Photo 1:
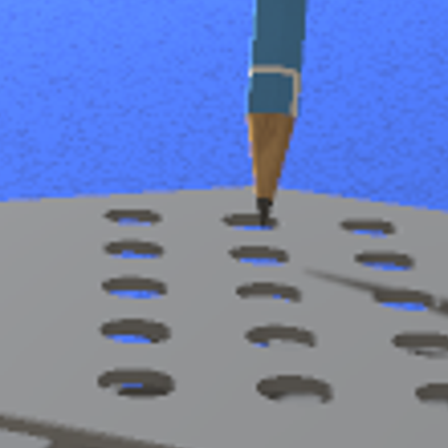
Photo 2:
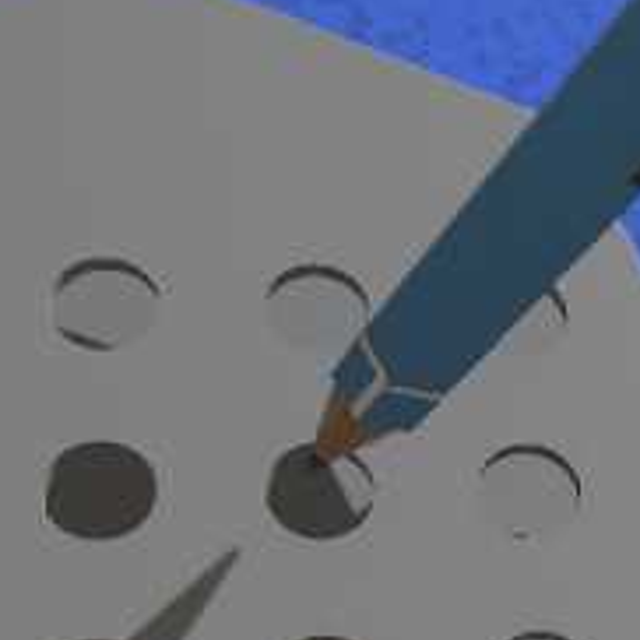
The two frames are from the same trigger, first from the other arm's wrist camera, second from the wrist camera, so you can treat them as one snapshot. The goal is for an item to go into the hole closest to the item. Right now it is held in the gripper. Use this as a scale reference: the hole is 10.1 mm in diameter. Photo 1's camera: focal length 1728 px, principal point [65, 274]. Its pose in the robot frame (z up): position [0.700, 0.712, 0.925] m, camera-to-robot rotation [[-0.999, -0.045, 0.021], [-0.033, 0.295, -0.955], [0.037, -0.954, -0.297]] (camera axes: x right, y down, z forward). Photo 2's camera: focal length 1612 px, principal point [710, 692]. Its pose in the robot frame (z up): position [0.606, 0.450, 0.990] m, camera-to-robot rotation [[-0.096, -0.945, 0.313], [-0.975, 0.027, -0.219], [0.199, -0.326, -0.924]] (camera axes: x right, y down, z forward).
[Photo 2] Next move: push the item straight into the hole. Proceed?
Not yet. Swing the item's top 21° left and 3° away from the camera, pivoting on its bottom. Move the item 0.7 mm right. Then slide it straight in.
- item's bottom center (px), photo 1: [262, 227]
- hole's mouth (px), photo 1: [260, 255]
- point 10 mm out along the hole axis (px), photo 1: [265, 193]
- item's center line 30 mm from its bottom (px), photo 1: [277, 38]
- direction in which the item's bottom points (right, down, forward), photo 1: [-0.09, 0.99, -0.07]
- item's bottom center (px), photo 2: [311, 466]
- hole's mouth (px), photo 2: [320, 490]
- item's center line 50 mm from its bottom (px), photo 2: [566, 177]
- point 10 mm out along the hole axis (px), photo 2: [317, 440]
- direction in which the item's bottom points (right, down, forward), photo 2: [-0.54, 0.28, 0.79]
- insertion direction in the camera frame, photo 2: [-0.20, 0.33, 0.92]
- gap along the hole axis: 4.8 mm
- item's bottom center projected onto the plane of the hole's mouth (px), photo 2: [312, 489]
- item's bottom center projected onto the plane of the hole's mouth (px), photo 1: [260, 256]
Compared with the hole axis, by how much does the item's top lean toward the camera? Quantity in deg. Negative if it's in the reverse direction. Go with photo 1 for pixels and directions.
-21
